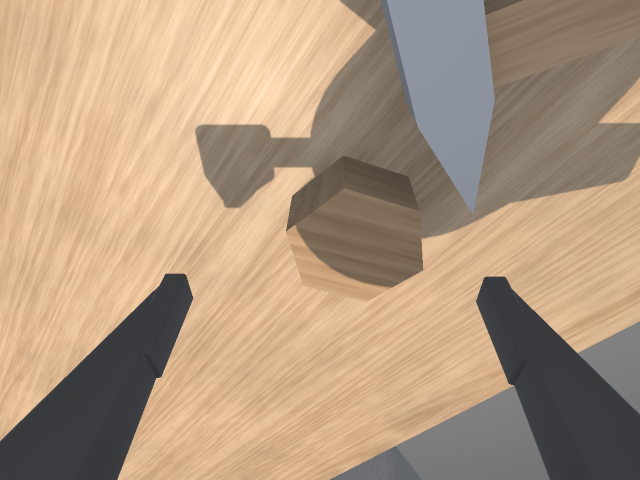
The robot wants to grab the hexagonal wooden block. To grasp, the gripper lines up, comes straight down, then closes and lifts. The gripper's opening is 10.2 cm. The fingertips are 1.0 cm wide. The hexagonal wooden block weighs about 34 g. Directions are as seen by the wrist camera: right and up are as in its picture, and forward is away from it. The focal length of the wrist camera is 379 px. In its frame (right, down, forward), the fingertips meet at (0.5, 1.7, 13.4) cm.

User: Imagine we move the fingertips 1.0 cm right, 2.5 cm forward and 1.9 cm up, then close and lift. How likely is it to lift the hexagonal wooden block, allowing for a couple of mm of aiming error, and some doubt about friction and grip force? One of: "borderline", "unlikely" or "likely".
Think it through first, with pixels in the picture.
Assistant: Open fingertips: (233, 233) and (477, 234)
Their height above the table: 1.4 cm
Way in: clear.
The fingers overlap it by 1.2 cm from their tips.
Width at the pads: 5.2 cm
Once gripped, the pads press on it about 10° from head-on.
Weight: about 34 g
Center of mass: (355, 231), 0.1 cm horizontally from the middle of where it's gripped
The pads can hold that.
Answer: likely
